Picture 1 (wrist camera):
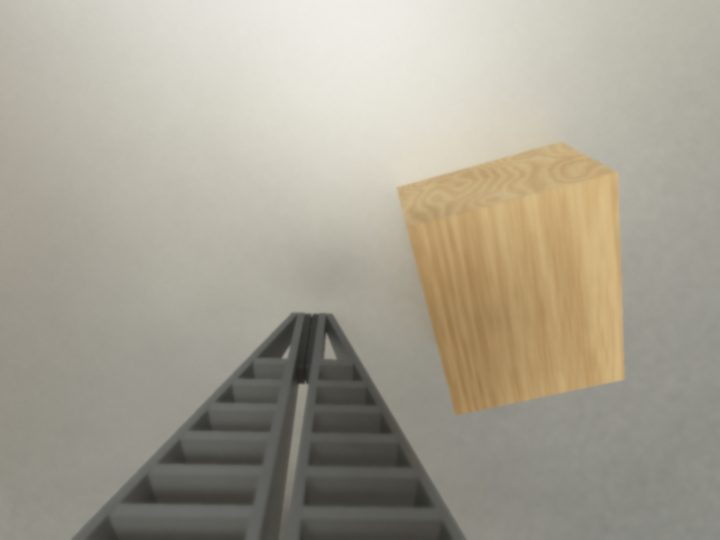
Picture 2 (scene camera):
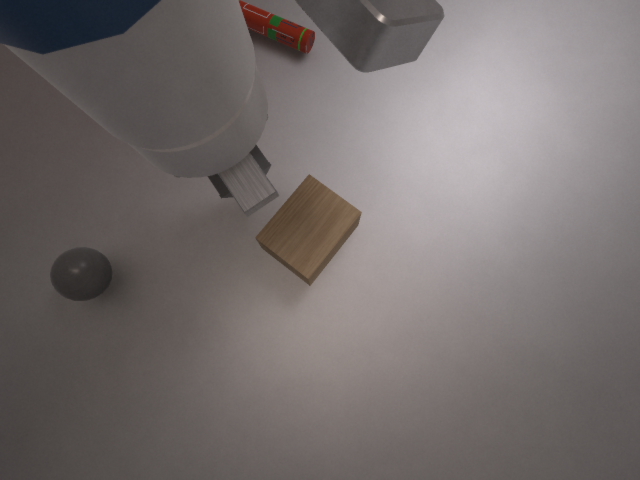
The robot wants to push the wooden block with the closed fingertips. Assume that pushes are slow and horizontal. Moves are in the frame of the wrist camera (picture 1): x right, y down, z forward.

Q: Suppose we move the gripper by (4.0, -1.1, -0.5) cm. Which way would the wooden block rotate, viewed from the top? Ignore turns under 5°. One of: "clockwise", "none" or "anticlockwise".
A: none

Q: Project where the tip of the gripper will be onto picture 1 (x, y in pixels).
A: (471, 280)

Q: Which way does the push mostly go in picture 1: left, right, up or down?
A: right

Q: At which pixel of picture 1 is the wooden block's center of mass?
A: (507, 280)

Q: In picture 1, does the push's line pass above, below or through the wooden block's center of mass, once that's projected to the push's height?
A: Through it

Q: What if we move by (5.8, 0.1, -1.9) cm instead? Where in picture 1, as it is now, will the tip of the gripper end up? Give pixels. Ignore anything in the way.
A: (569, 335)

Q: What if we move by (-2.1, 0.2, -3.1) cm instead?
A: (188, 350)
